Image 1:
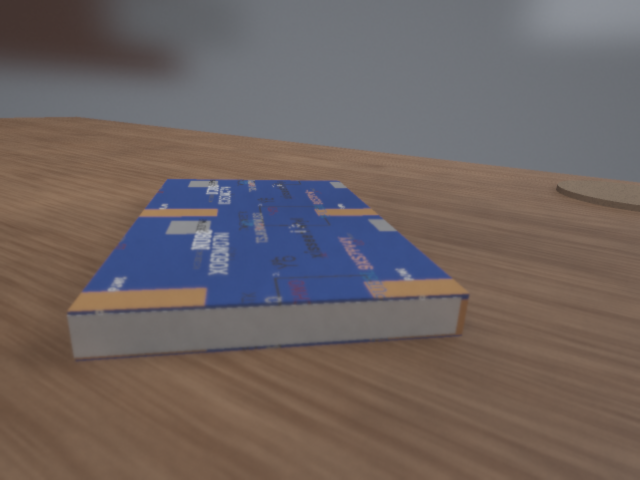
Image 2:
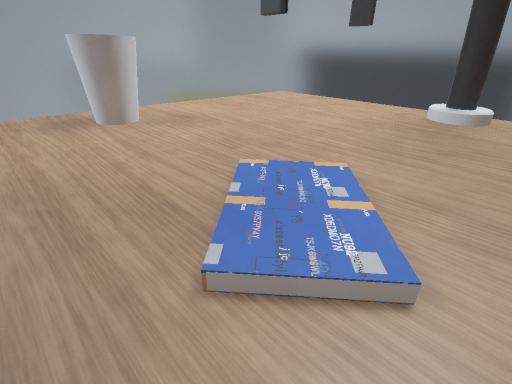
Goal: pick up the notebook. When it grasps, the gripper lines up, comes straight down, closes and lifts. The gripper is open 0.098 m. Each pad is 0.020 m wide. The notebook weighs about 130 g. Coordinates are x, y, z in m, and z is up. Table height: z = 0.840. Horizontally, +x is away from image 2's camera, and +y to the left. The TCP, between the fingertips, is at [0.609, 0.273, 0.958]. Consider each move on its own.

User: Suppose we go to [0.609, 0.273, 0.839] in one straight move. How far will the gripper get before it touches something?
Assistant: About 0.106 m

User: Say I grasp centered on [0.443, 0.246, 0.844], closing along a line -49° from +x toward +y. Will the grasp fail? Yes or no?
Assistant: Yes

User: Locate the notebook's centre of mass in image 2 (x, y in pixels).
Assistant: [297, 206]

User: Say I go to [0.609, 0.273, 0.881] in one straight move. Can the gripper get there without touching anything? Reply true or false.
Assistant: true
